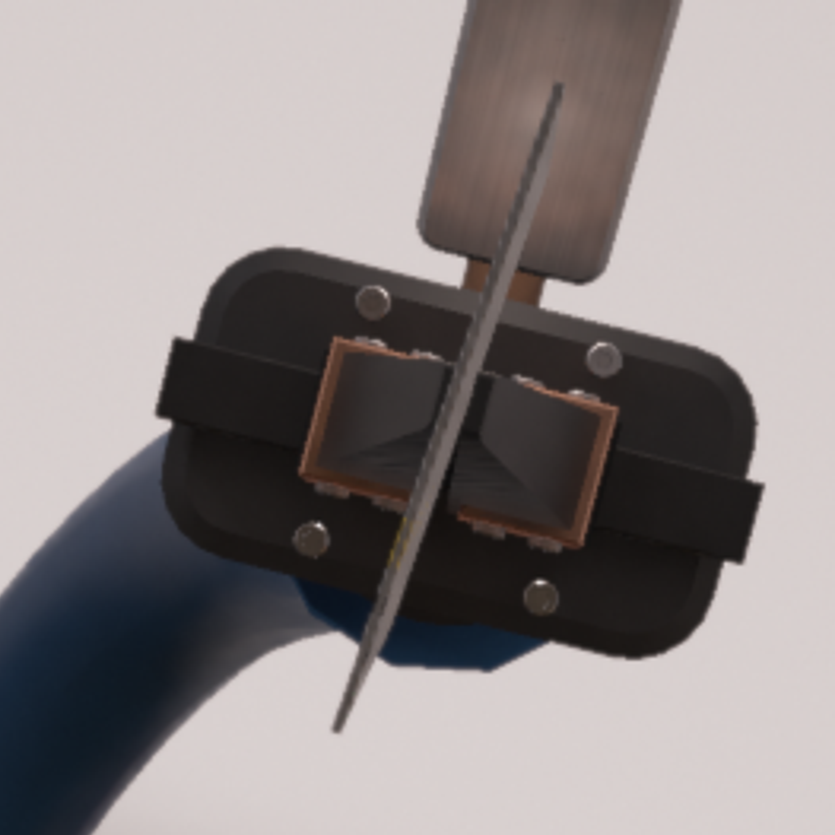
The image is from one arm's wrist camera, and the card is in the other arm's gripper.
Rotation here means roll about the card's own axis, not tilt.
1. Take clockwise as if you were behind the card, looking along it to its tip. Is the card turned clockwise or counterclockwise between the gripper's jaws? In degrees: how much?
Counterclockwise, 4.6°
